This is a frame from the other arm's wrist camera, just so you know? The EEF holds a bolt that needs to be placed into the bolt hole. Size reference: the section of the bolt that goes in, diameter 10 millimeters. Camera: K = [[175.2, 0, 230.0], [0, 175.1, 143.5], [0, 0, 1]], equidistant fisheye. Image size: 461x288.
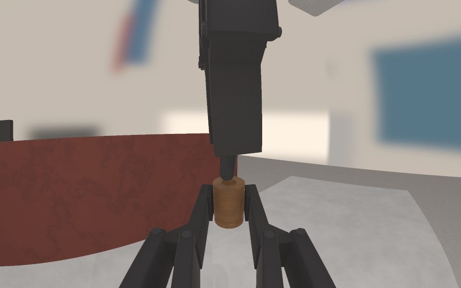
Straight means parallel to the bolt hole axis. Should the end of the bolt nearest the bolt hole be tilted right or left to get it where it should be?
right
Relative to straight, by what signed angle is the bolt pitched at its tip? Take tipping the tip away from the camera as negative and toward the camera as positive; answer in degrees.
-30°
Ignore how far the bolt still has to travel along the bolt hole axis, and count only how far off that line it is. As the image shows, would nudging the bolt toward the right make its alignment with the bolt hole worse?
No
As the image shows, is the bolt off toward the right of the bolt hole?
No
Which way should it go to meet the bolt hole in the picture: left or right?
Right
